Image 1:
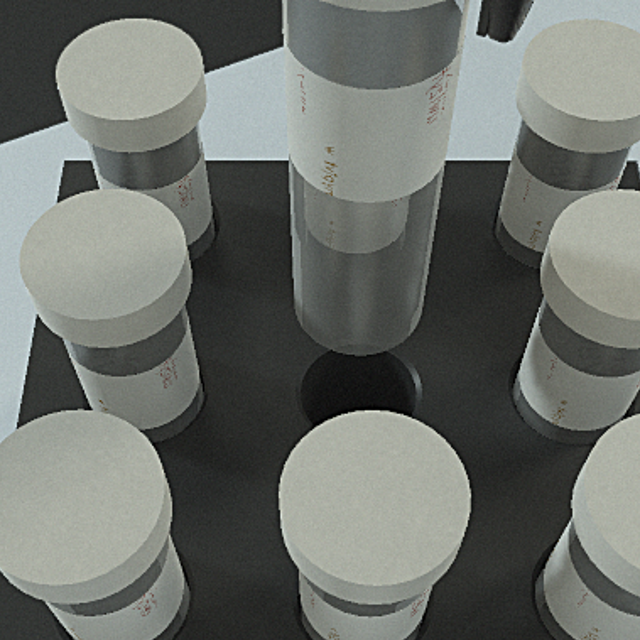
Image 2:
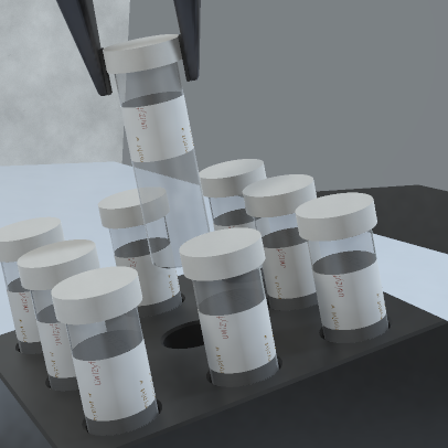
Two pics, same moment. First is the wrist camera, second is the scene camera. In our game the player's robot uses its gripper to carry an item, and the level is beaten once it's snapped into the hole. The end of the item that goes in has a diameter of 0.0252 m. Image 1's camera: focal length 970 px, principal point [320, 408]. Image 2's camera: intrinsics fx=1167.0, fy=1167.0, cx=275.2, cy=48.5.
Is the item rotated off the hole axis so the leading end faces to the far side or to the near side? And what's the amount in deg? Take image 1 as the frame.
0°
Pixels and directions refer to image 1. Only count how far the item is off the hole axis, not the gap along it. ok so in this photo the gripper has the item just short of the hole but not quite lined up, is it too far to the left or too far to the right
too far to the left
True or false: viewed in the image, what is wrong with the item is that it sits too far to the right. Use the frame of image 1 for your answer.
False
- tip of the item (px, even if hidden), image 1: [358, 304]
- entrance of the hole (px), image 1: [358, 390]
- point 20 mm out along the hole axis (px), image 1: [361, 341]
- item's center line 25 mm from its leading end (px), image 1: [362, 220]
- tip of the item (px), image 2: [183, 257]
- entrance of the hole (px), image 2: [194, 333]
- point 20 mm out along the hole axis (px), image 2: [185, 287]
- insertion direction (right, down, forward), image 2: [0.18, 0.97, 0.14]
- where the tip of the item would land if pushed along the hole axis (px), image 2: [198, 333]
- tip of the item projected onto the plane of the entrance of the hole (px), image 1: [353, 388]
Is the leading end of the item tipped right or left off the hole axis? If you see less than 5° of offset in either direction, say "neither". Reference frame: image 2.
neither
